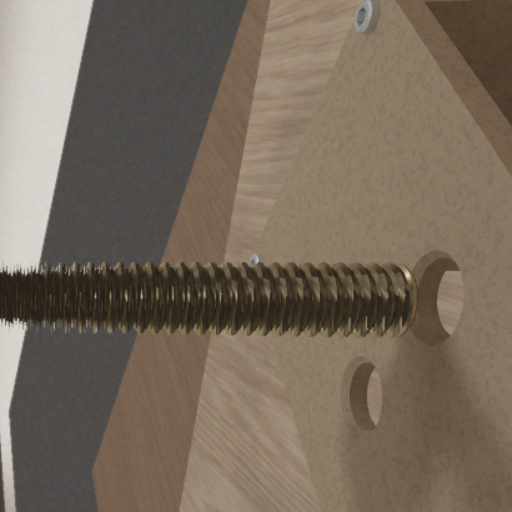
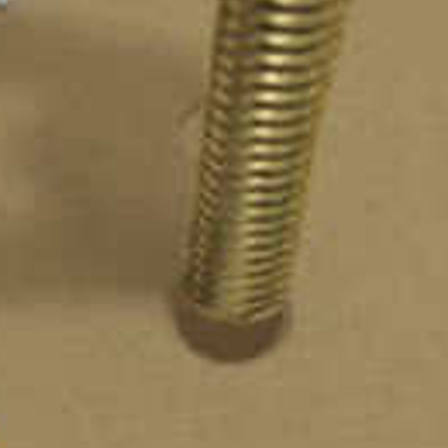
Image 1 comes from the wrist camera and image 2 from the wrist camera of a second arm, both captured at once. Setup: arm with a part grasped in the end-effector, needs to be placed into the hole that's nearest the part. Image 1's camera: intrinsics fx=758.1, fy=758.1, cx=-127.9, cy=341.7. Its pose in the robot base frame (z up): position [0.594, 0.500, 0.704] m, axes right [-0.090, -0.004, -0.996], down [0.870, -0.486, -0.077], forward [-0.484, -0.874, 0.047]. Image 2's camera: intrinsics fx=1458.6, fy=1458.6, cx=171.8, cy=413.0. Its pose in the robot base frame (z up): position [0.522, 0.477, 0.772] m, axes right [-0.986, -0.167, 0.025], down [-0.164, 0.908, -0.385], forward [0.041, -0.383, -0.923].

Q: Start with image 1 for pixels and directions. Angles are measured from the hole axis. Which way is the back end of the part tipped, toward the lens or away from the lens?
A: Away from the lens
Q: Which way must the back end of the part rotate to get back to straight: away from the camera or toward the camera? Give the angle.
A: Toward the camera, 3°
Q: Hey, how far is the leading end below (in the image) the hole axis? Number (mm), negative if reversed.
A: 0.4
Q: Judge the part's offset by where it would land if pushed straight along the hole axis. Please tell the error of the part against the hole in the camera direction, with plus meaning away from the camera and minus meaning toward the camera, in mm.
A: +1.3 mm
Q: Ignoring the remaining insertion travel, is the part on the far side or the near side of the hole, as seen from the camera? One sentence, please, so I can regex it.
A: It is on the far side.
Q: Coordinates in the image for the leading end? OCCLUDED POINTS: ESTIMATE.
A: (399, 300)
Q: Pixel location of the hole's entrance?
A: (432, 298)
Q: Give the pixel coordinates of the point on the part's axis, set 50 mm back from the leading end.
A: (65, 297)
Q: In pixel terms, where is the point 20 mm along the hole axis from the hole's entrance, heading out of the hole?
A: (292, 296)
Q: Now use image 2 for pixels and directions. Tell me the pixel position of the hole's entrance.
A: (229, 310)
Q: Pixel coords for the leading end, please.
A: (235, 281)
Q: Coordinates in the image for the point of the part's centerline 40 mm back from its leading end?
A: (281, 13)
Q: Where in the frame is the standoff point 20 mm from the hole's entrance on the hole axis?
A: (241, 203)
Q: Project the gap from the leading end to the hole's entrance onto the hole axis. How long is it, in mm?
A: 4.0 mm
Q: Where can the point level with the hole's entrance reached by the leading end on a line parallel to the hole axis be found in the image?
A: (233, 301)
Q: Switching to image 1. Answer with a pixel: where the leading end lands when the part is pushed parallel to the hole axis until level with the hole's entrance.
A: (427, 301)
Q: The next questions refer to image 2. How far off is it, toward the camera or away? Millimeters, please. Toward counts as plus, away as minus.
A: -1.3 mm
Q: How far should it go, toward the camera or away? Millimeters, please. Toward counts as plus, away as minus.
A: +1.3 mm
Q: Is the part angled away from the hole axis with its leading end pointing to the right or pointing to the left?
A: left
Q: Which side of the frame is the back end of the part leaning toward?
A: Right
